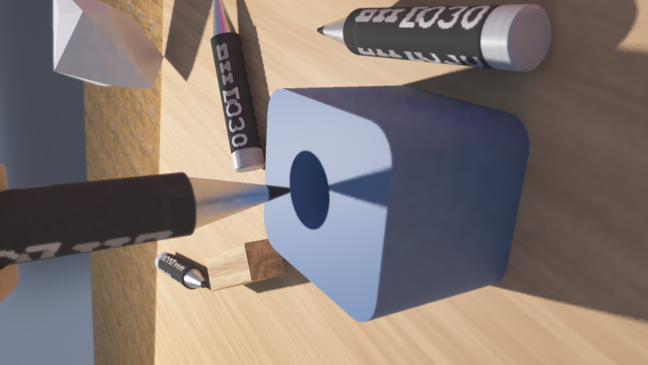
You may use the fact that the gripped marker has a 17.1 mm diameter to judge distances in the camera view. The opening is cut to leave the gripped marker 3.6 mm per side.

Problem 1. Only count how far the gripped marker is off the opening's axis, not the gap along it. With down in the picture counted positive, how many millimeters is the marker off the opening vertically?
-0.8 mm

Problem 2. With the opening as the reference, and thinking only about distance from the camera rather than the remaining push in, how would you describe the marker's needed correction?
Further from the camera

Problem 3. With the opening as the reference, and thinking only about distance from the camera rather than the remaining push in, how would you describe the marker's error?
Closer to the camera than the target

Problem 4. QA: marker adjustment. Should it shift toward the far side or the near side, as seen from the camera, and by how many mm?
Far side, 1.9 mm
